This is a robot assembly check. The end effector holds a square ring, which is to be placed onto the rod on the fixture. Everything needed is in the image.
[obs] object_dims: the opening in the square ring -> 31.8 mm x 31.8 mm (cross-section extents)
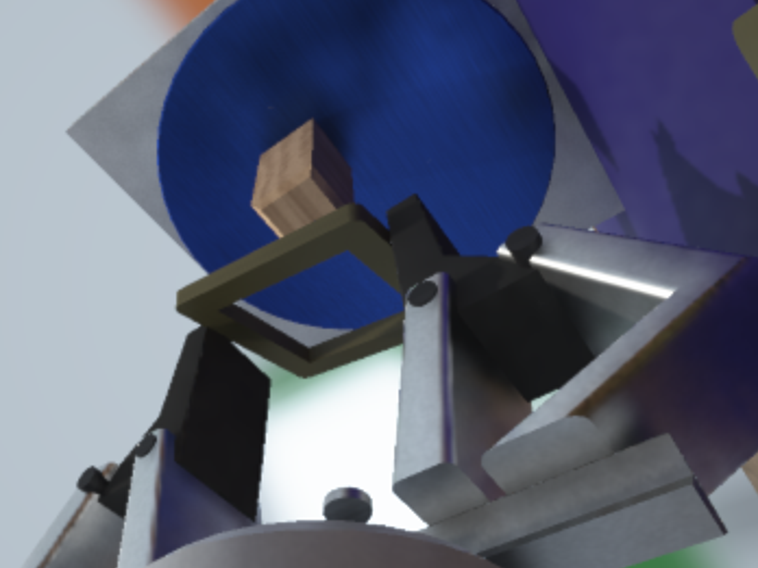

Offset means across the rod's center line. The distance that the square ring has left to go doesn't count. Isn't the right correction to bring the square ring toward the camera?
No

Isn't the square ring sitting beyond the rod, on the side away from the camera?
No

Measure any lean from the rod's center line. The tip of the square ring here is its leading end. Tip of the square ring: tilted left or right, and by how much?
Left by 4.0°

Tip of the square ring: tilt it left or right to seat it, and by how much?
Right by 4.0°

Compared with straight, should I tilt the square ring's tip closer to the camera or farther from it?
Farther from the camera.

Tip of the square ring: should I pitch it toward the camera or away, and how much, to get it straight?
Away, 21.1°

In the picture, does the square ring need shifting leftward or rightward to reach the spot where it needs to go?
It needs shifting leftward.

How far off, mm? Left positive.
-5 mm

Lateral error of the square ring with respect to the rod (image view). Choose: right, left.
Right
